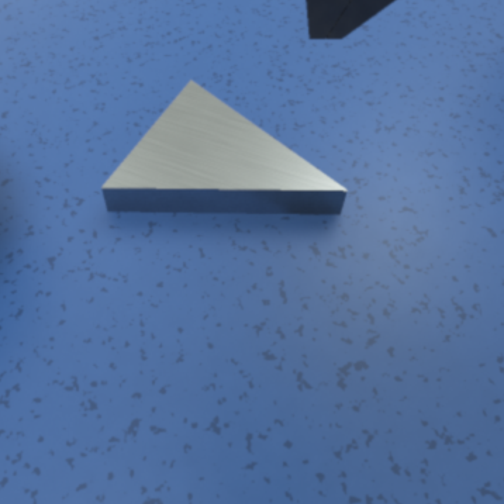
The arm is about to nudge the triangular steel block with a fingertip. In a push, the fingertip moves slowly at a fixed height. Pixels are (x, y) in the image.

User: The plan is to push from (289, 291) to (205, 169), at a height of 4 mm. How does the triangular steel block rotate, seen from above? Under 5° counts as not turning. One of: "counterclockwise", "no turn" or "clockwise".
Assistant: no turn
